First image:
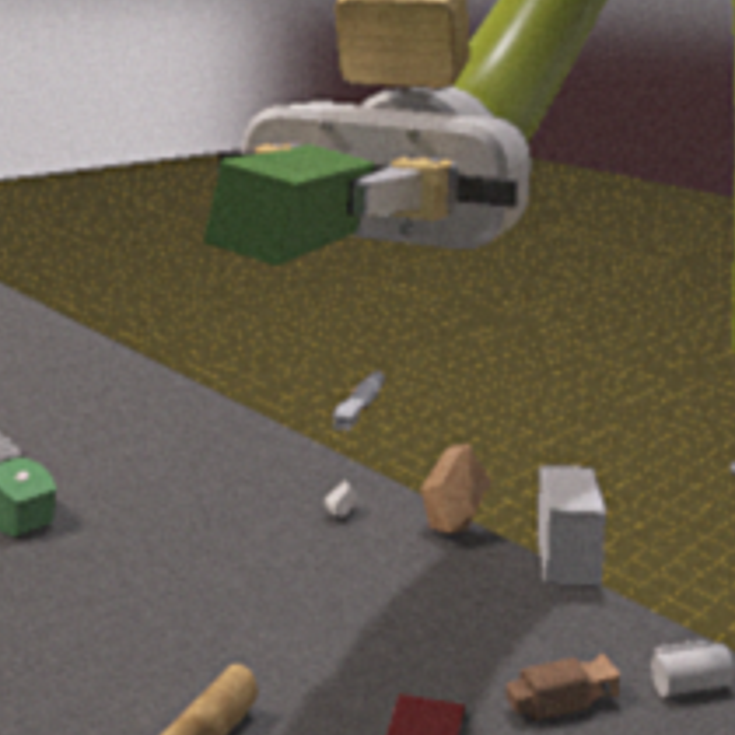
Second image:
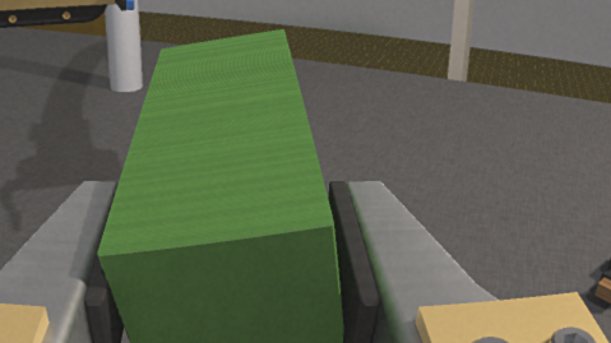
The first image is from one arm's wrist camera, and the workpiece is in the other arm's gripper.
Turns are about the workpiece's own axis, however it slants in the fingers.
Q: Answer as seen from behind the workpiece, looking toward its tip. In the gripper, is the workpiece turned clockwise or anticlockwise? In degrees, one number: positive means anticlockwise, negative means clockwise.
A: 10
